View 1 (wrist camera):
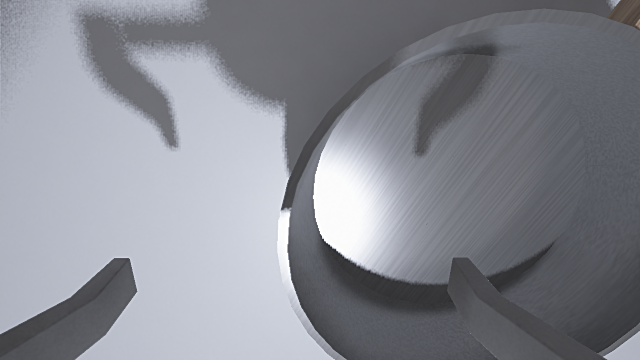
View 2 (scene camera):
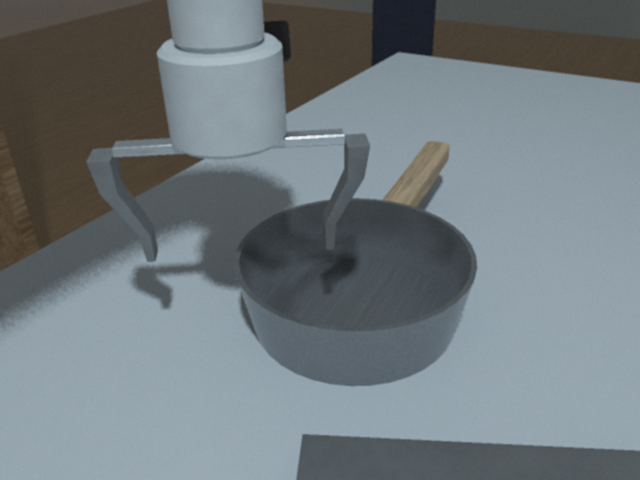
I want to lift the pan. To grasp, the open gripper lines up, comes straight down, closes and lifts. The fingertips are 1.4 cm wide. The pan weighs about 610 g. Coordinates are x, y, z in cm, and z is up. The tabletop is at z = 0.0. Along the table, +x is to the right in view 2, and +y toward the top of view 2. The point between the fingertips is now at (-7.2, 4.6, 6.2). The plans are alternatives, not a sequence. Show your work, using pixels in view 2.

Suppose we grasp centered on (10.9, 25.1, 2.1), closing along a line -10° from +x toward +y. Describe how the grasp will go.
Open fingertips: (401, 164) and (515, 170)
Their height above the table: 2.1 cm
Way in: clear.
The fingers overlap it by 2.6 cm from their tips.
They only catch its edge, so the first finger pushes it aside.
Answer: A finger catches its edge, and pushes it aside.

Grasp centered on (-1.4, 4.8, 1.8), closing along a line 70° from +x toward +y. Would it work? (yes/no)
Open fingertips: (303, 351) and (355, 260)
Their height above the table: 1.8 cm
Way in: a finger hits the pan at (285, 312).
Answer: no
